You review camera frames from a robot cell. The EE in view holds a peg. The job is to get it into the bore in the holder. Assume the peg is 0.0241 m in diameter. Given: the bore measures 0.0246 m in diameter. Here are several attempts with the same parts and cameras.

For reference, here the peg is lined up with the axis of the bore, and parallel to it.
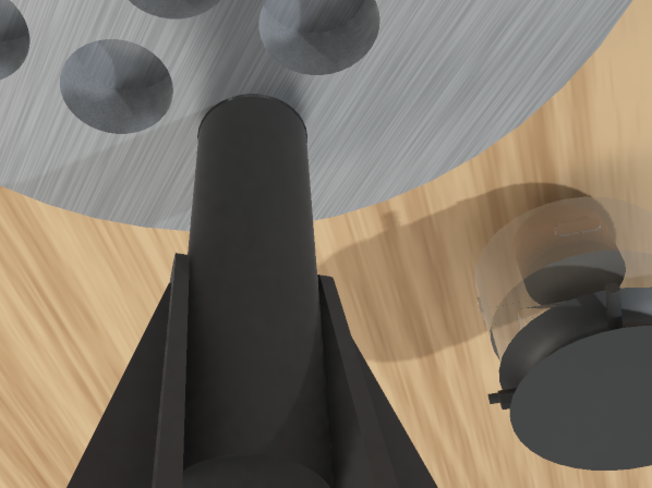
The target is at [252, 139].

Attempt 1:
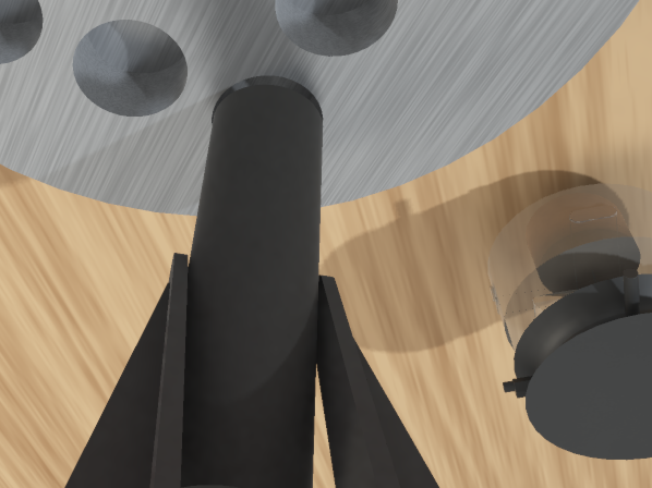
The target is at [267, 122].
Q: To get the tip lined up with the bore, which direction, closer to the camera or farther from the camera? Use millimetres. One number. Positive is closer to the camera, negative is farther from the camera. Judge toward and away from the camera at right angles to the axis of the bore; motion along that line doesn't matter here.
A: 0

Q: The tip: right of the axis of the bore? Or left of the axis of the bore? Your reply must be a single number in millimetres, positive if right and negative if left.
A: 0
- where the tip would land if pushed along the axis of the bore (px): [267, 121]
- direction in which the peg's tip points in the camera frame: [0.11, -0.65, 0.75]

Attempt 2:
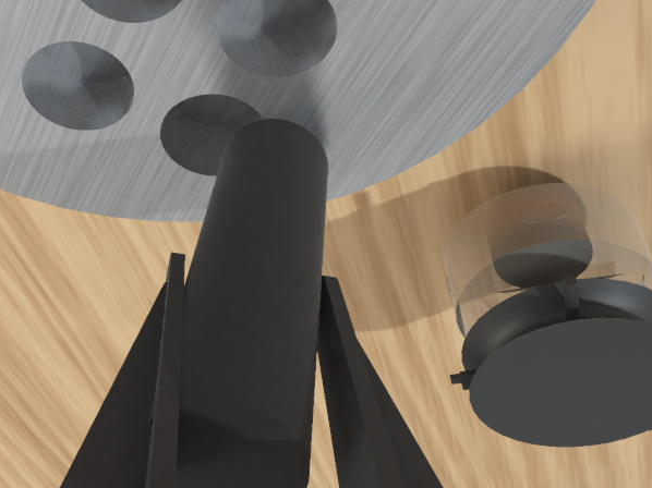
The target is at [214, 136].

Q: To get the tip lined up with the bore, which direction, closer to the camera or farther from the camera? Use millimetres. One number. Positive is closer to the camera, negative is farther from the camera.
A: 5

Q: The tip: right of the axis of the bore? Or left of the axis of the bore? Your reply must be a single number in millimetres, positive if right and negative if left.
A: 14
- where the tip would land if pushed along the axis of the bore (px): [274, 157]
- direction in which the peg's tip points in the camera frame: [0.14, -0.41, 0.90]

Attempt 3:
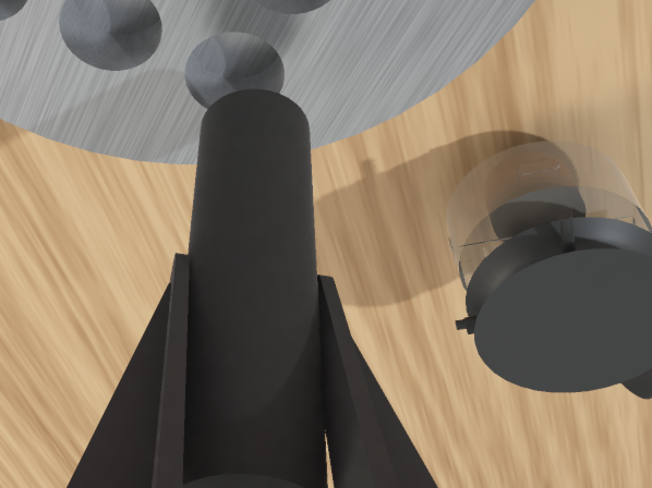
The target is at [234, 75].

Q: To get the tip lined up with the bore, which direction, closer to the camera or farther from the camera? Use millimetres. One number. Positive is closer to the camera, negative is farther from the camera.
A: -1

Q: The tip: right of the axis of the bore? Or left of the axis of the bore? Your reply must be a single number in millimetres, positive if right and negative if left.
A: 5
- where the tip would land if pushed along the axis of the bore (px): [255, 71]
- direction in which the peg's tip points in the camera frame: [0.05, -0.62, 0.79]

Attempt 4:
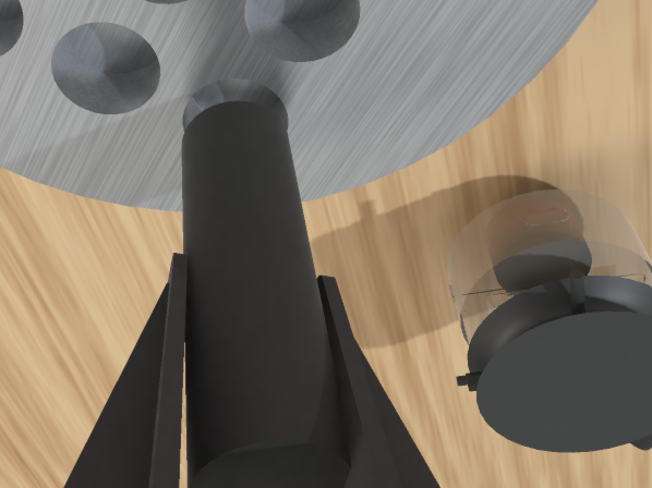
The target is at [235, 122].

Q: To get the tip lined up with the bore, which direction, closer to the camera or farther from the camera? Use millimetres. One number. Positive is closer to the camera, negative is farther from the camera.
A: 0

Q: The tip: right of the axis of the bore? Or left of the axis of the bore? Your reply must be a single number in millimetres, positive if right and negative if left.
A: 0
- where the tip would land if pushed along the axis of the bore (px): [236, 122]
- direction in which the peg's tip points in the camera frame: [-0.05, -0.53, 0.85]

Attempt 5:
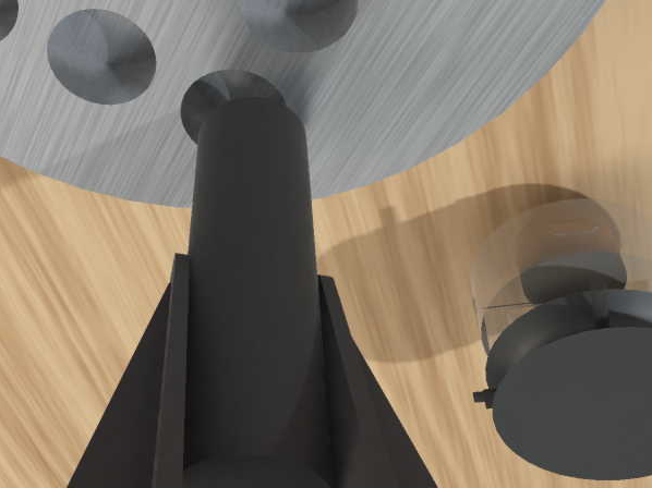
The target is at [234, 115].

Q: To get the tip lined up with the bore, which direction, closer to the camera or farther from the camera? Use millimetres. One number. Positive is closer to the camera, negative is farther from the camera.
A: 3

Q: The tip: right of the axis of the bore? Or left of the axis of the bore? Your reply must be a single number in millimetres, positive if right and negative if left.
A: 5
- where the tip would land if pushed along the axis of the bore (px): [254, 128]
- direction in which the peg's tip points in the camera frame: [0.03, -0.56, 0.83]
